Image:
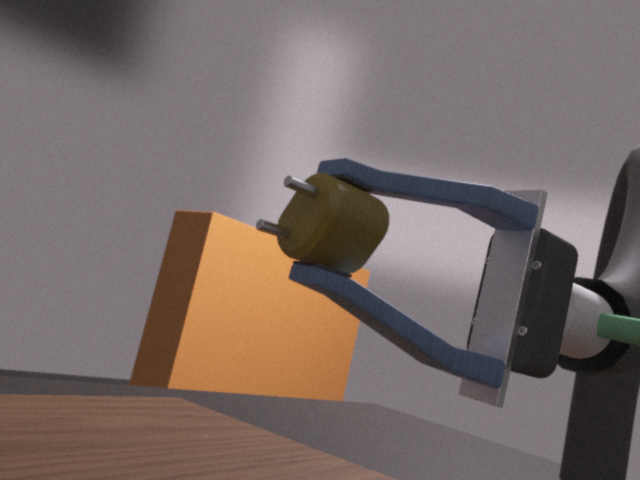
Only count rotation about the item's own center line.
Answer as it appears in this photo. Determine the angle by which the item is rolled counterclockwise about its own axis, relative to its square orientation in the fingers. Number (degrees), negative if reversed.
-30
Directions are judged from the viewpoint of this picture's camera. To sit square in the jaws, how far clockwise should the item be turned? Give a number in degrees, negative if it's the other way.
-30
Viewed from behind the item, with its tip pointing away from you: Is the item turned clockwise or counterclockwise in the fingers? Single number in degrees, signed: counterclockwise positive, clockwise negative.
30
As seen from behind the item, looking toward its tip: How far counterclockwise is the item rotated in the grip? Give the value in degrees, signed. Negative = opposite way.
30
